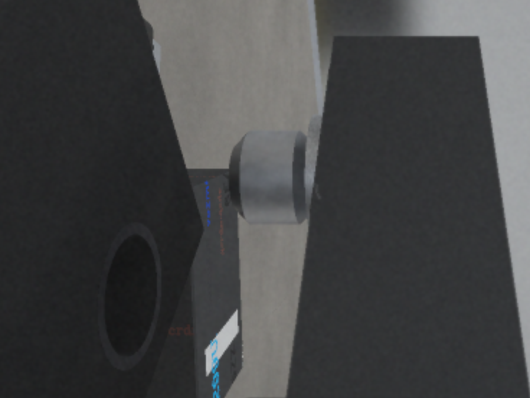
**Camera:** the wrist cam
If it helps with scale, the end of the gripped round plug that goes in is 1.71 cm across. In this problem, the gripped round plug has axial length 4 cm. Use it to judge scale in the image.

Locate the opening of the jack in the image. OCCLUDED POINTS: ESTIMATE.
x=132, y=294
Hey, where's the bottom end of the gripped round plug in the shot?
x=237, y=177
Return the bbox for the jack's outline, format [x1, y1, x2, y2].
[103, 235, 156, 357]
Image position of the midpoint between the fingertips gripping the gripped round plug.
x=405, y=148
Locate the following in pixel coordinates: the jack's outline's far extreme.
x=156, y=289
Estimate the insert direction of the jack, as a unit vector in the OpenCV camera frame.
[-1.00, 0.00, 0.00]
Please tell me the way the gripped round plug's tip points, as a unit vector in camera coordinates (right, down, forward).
[-1.00, 0.00, 0.00]
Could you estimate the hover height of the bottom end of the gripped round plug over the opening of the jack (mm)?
10
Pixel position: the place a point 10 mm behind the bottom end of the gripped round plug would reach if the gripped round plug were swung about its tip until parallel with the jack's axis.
x=292, y=177
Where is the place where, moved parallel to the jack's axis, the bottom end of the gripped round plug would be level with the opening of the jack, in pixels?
x=185, y=177
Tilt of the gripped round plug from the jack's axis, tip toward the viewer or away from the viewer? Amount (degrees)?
0.0°
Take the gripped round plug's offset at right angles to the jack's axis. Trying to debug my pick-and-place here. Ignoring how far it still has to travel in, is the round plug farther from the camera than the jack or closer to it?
Farther
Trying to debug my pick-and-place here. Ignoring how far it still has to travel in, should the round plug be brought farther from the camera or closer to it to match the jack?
Closer
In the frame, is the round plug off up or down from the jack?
up
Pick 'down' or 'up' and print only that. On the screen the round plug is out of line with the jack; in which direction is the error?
up
